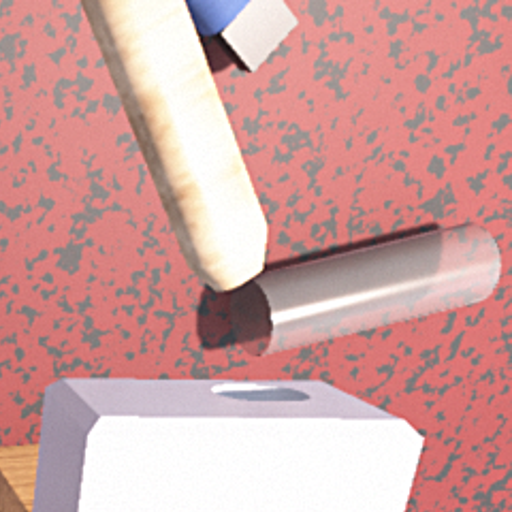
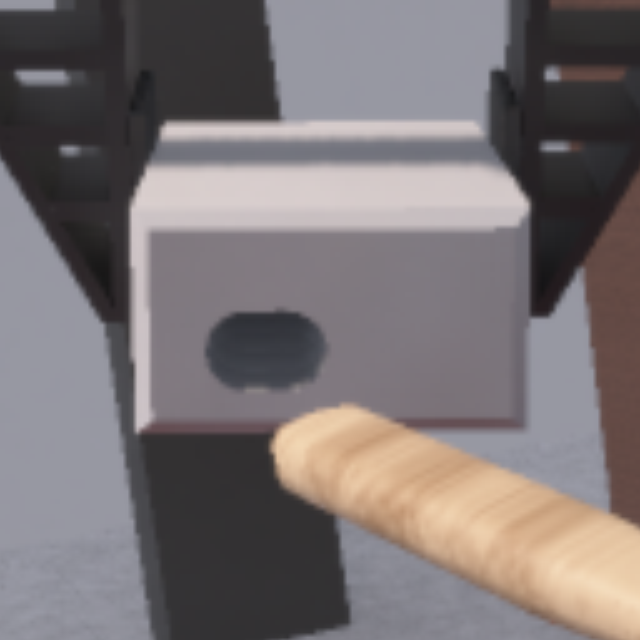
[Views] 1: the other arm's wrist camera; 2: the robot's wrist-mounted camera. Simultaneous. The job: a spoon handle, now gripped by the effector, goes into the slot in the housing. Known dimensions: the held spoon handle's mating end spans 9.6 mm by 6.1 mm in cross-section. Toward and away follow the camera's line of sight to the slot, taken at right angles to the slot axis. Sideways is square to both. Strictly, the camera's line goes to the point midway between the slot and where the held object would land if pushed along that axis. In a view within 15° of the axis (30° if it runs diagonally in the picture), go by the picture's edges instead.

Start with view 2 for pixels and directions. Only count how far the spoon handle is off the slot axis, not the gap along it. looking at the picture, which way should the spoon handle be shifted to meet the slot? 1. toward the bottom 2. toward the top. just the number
2
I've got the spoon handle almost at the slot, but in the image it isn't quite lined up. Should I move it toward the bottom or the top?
top
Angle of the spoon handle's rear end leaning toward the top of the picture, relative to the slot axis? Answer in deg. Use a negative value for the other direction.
+0.1
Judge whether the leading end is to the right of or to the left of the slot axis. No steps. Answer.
Right
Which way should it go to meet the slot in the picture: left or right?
Left
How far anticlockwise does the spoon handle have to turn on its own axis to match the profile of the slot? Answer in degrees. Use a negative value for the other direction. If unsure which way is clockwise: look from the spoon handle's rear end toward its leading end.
-16.3
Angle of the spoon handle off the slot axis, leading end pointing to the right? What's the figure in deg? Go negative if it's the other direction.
-30.3
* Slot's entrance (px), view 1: (260, 393)
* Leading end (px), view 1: (238, 278)
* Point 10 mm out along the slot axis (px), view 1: (277, 307)
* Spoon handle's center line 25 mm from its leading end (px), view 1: (159, 72)
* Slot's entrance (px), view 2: (266, 351)
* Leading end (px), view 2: (302, 439)
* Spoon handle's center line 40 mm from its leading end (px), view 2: (601, 578)
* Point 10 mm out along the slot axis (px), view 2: (265, 380)
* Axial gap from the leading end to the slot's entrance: 13 mm
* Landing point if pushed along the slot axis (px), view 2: (301, 399)
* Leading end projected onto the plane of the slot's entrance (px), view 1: (219, 383)
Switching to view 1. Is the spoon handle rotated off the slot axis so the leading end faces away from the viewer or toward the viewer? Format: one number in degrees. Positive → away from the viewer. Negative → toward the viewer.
+14.1
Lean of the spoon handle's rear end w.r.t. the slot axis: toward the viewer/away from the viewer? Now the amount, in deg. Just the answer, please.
Toward, 14.1°
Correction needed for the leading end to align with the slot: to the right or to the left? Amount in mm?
Right, 5 mm
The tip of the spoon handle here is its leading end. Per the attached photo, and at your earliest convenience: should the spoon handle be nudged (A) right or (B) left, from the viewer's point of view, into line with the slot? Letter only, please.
A
